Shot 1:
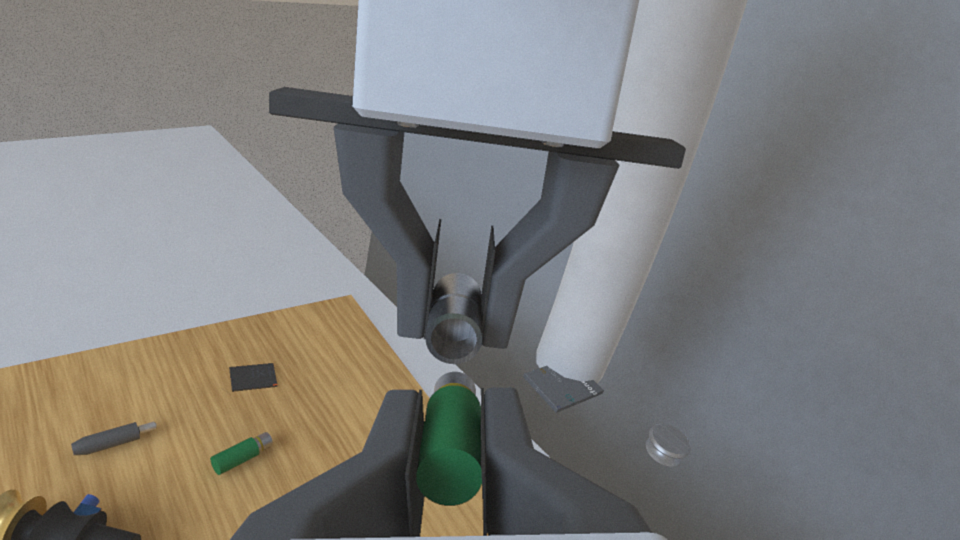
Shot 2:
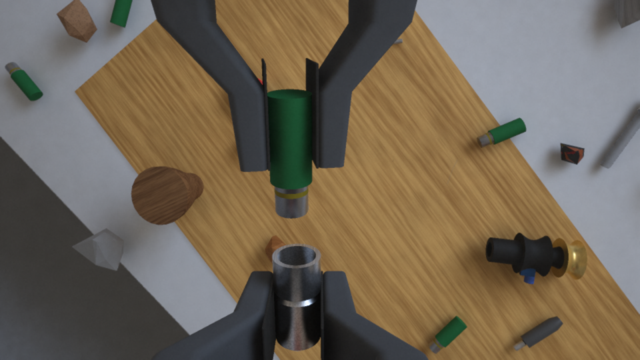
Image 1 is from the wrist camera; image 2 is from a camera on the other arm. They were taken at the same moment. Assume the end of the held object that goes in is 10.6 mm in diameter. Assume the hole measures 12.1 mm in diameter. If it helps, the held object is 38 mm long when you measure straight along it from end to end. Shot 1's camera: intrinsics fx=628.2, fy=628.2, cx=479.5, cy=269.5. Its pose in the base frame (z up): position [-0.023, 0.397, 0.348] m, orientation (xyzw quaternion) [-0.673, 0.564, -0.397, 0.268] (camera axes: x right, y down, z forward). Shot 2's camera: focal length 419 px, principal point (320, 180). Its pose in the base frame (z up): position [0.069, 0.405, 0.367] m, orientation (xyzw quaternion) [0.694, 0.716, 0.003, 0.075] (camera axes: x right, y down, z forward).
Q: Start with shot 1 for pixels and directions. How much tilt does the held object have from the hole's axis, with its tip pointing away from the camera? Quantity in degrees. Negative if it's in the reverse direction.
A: 4
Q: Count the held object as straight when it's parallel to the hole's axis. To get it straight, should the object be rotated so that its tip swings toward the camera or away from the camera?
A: Toward the camera
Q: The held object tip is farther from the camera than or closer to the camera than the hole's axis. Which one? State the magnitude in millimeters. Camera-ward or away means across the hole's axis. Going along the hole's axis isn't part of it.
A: Farther, 9 mm
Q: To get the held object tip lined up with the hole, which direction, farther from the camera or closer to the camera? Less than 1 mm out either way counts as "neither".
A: Closer
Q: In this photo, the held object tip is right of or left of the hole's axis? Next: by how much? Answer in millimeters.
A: Right, 1 mm
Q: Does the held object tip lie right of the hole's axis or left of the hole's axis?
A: Right
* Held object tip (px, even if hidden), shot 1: (455, 389)
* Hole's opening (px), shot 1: (453, 339)
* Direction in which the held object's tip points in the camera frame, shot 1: [-0.01, -0.28, 0.96]
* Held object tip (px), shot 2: (292, 210)
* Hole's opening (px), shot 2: (296, 255)
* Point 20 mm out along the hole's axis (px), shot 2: (295, 195)
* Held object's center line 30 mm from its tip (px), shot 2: (289, 119)
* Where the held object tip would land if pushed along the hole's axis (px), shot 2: (292, 242)
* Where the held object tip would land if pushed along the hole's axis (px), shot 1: (456, 367)
